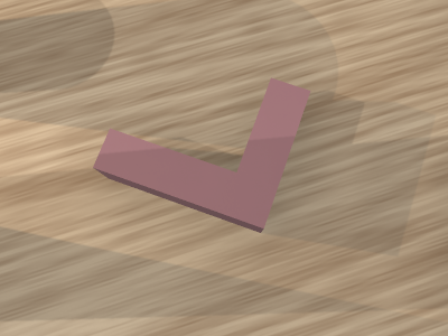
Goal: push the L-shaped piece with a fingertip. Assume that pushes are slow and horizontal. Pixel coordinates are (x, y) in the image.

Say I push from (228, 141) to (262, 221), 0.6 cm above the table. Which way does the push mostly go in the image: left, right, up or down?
down

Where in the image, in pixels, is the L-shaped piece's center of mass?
(219, 165)

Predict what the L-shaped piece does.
It slides, and turns clockwise by about 40° (seen from above).
